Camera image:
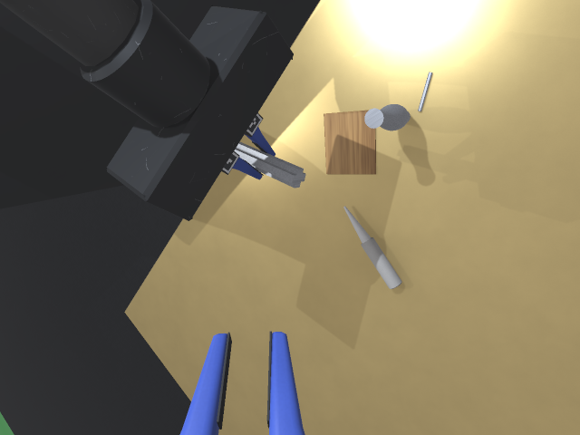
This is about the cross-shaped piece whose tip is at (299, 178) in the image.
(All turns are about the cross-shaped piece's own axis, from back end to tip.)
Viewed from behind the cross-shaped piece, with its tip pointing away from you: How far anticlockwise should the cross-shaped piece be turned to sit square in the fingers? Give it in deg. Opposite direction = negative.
+31

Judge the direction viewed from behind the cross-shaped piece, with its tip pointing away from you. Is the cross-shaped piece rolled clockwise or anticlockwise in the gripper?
clockwise

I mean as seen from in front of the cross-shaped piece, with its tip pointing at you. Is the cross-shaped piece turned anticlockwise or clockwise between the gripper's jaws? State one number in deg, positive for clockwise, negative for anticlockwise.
-31

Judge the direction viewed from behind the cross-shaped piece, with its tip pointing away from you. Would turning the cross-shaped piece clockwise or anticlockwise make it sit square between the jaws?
anticlockwise
